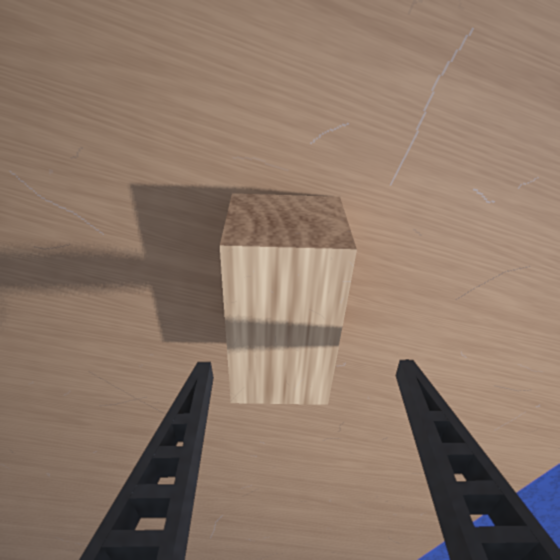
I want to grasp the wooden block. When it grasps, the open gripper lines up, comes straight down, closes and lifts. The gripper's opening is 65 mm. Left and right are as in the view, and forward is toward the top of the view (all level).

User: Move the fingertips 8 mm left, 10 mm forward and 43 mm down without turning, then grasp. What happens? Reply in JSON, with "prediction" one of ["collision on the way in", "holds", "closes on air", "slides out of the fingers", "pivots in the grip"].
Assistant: {"prediction": "holds"}

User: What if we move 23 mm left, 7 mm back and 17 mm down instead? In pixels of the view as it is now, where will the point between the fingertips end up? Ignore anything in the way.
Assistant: (244, 347)

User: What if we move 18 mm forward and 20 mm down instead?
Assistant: (303, 293)

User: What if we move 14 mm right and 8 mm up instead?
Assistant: (346, 387)

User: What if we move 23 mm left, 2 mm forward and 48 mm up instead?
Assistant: (224, 517)

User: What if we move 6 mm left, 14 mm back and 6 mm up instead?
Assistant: (288, 407)

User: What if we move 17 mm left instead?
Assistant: (257, 368)
